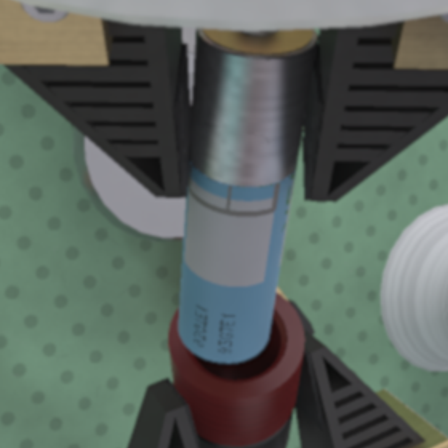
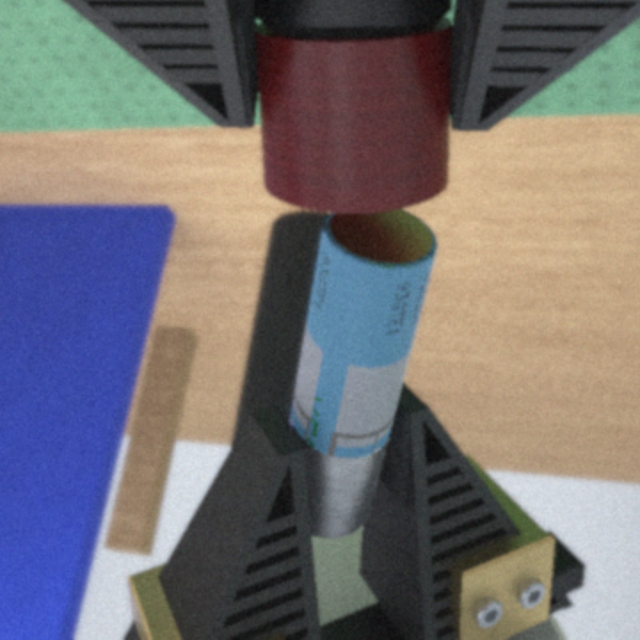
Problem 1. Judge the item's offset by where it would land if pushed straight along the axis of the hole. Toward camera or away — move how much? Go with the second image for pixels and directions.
1.5 mm away from the camera.

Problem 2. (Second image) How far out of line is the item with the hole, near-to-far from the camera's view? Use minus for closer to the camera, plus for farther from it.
-1.5 mm

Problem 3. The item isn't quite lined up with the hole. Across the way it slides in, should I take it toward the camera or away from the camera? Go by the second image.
away

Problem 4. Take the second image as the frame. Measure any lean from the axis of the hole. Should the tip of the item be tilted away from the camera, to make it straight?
Yes

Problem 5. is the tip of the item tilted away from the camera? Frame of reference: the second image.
no

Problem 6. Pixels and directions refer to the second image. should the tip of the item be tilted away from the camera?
yes

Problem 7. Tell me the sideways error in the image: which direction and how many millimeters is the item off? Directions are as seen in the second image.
Right, 3.0 mm

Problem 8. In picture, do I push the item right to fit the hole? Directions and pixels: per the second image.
No

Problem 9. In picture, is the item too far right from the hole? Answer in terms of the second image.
Yes

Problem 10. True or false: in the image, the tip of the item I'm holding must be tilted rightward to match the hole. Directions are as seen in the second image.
False

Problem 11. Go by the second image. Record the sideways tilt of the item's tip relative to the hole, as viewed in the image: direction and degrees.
Right, 10°

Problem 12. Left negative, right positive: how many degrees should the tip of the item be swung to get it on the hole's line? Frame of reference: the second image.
-10°
